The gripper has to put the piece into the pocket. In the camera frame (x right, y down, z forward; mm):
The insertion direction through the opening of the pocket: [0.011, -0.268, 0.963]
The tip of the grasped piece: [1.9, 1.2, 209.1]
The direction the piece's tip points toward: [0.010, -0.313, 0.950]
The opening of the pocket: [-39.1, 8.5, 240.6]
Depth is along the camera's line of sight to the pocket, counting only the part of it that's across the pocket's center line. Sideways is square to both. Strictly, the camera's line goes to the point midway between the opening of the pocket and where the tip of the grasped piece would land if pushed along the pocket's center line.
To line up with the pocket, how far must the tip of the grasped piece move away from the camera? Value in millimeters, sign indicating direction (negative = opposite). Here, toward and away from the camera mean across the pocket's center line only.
+27
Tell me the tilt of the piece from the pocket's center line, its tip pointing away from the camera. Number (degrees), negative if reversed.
-3
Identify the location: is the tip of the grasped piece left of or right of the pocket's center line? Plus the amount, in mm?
35 mm right
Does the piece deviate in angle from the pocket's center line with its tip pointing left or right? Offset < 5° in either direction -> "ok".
ok
